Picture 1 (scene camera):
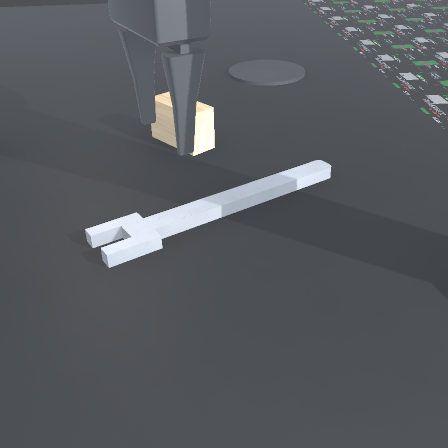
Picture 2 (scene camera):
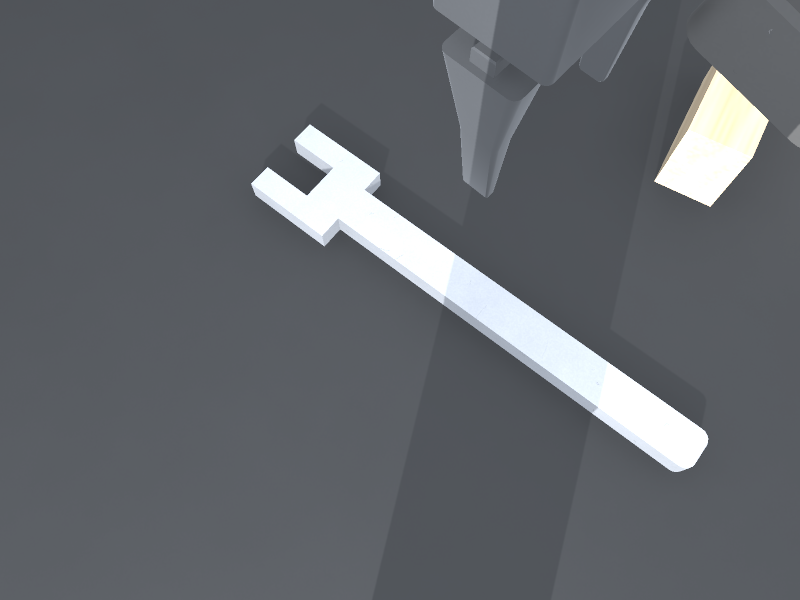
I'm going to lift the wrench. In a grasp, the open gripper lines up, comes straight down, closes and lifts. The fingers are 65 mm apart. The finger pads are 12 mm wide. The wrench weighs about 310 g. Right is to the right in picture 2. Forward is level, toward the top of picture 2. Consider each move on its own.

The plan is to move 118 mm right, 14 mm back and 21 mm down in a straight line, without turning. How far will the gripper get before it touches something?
About 40 mm

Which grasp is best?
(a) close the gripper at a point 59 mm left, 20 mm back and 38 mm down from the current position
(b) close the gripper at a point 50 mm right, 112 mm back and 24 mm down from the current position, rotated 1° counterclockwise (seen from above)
(a)

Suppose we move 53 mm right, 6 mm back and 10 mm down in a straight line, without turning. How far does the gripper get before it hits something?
About 40 mm
